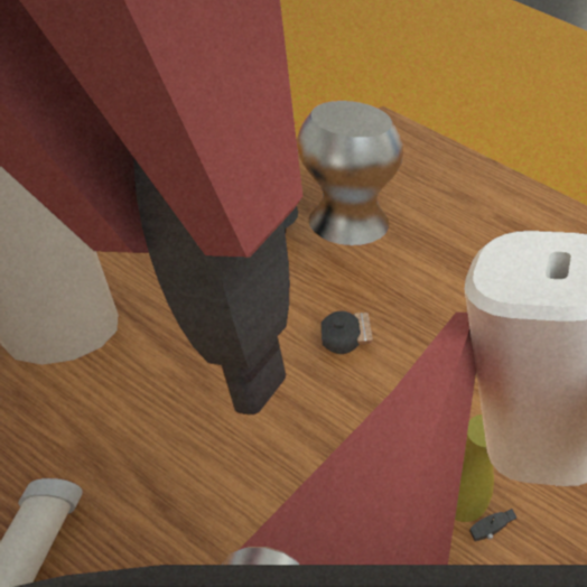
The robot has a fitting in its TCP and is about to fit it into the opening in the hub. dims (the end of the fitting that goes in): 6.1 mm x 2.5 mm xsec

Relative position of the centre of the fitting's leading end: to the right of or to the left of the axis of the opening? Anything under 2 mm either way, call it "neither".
left

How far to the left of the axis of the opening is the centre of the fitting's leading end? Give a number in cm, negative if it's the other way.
+3.66

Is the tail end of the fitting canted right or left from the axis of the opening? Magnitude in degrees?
7° right

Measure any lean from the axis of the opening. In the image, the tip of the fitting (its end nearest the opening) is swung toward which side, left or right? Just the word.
left

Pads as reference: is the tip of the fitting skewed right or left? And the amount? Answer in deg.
6° left

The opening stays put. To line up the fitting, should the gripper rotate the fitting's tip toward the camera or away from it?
Rotate the tip 4° away from the camera.

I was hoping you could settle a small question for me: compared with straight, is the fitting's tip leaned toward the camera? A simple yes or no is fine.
Yes

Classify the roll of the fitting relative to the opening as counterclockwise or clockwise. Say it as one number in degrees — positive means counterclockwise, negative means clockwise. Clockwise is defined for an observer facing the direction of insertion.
0

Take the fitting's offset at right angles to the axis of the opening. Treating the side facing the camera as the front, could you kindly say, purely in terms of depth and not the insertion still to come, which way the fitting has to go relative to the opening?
Toward the back

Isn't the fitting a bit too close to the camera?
Yes
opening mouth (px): (558,265)
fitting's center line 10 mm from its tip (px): (240,311)
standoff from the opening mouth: 0.52 cm
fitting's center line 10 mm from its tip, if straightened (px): (224,317)
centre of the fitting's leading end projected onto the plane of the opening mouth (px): (278,426)
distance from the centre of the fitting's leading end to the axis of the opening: 4.14 cm
